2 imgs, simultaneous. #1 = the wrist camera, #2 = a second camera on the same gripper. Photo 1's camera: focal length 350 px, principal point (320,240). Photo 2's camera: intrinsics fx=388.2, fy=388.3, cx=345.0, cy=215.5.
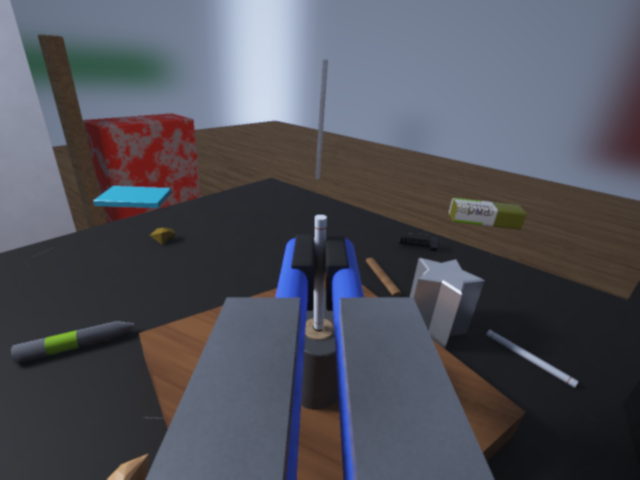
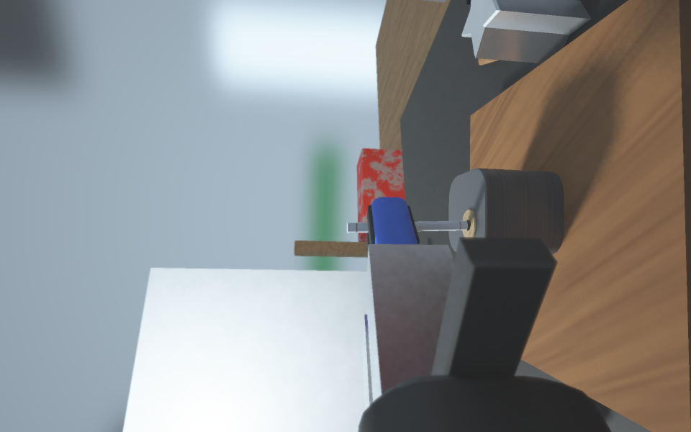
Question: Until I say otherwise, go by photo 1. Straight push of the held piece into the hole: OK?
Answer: No. Swing the held piece's back end 3 degrees to the right, pivoting on its leading end. Shift the held piece 0.5 mm further from the camera. Then slide it straight in.
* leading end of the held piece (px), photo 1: (318,326)
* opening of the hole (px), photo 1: (318,327)
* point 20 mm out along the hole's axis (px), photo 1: (322,291)
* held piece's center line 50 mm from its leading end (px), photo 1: (320,227)
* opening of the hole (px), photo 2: (467,224)
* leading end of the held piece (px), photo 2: (465,225)
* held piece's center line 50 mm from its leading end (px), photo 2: (357,227)
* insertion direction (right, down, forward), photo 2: [0.99, 0.03, 0.11]
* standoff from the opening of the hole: 1.1 mm
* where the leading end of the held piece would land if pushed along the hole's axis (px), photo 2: (468,225)
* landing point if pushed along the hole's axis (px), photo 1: (318,328)
